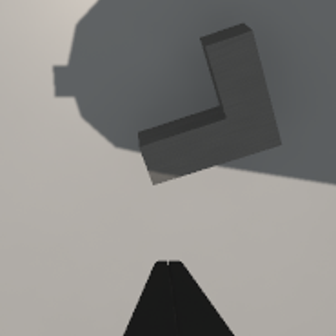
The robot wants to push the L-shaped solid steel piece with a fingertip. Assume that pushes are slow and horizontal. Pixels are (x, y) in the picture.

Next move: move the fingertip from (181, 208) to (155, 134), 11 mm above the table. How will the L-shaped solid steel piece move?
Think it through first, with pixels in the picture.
In the picture, it goes mostly up.
The center of mass is at (217, 115).
The push's line passes left of the center of mass.
Pushing up, left of the center of mass, turns it clockwise.
Answer: It slides, and turns clockwise by about 25° (seen from above).
